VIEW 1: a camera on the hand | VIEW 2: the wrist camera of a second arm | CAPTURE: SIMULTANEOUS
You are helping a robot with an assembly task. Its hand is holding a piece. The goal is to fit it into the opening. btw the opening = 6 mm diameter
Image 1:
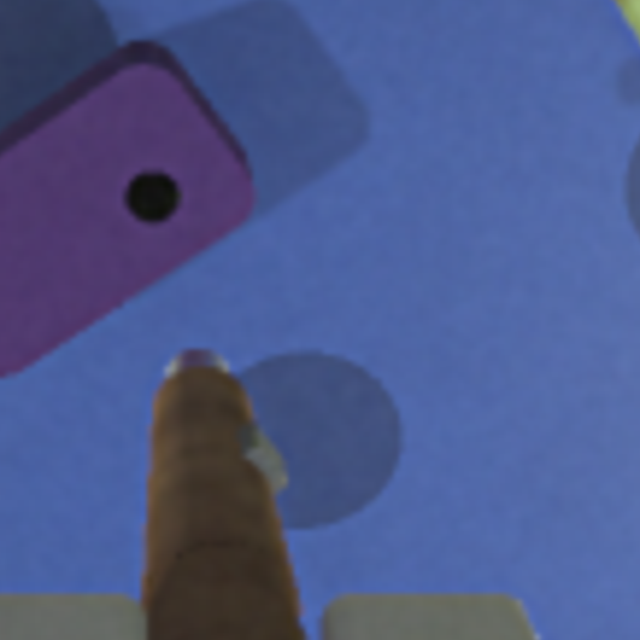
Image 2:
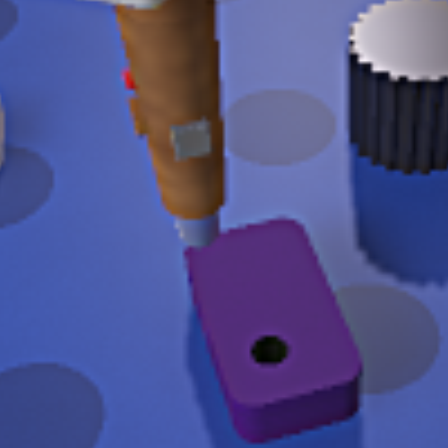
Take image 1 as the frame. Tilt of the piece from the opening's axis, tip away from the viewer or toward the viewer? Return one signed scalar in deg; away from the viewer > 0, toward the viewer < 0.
0.0

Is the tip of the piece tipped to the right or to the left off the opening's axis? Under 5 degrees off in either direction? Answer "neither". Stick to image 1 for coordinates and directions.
neither

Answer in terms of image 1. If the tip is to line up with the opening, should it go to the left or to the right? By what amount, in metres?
Left, 0.0030 m

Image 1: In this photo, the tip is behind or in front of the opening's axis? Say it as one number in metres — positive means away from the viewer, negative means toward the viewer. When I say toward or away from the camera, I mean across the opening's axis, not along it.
0.0075

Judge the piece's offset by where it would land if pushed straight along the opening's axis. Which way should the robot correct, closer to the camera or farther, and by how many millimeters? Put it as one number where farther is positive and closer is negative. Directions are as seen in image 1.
-7.5 mm
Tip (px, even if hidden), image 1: (197, 372)
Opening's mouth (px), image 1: (152, 197)
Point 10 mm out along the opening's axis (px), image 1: (154, 231)
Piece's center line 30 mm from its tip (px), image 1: (215, 558)
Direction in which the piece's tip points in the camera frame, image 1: [0.00, -0.33, 0.94]
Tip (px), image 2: (200, 234)
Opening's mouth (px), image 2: (269, 350)
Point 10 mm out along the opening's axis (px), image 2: (266, 309)
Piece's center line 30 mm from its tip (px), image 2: (171, 44)
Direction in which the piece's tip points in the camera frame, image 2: [0.02, 0.61, 0.79]
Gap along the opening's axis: 0.0273 m
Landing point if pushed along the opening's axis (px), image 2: (218, 357)
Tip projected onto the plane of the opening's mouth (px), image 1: (186, 259)
